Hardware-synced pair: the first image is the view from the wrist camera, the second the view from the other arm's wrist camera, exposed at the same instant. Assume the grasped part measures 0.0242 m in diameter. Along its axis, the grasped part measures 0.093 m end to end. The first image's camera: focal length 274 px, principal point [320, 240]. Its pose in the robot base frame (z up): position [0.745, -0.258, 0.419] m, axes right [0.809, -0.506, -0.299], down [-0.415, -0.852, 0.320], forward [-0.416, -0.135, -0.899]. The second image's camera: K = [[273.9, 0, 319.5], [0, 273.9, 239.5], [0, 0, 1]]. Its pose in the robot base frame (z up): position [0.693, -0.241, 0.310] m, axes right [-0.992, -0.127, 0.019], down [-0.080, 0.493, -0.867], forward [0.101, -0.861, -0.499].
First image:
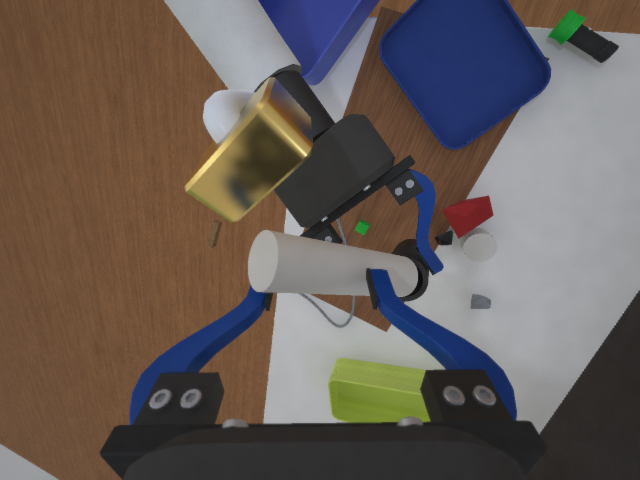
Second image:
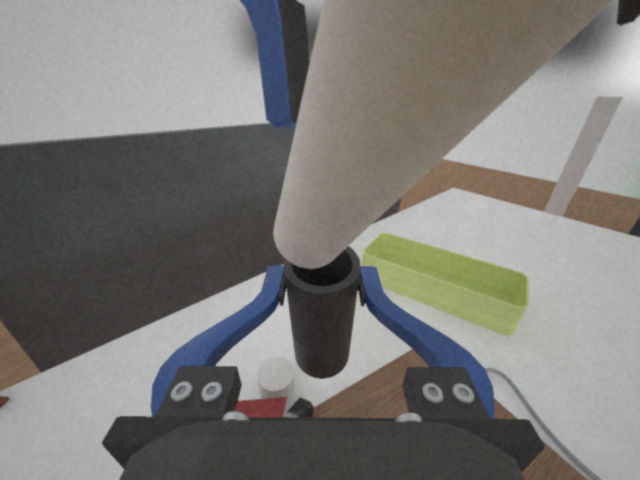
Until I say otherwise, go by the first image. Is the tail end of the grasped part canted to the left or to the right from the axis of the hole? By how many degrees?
left, 32 degrees
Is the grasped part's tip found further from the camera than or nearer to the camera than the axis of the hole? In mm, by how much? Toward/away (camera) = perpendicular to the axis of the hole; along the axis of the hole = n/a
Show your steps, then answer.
The first image: tip at [400, 276], hole at [403, 279]
The second image: tip at [308, 234], hole at [322, 262]
Let g be the gap along the axis, d the offset away from the first image's camera, and s the offset to the right in the first image
s ≈ -2.0 mm
In the first image it looks -0.9 mm out along the axis: 0.31 g + 0.95 d + 0.02 s = -0.9
In the second image it looks 9.7 mm out along the axis: 0.71 g + 0.43 d + 0.55 s = 9.7
Solving: g = 19.6 mm, d = -7.3 mm
=> nearer, 7.3 mm
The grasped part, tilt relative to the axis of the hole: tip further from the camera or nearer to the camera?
further
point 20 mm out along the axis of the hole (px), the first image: [399, 288]
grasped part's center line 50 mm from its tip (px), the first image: [340, 269]
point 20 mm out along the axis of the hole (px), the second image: [322, 223]
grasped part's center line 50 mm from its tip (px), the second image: [363, 139]
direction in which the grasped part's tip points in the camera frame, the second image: [-0.23, 0.32, 0.92]
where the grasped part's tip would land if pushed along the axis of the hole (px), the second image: [310, 273]
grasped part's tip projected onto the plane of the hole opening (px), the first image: [404, 267]
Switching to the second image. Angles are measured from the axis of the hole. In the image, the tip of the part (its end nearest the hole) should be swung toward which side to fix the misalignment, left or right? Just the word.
right
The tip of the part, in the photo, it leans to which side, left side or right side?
left
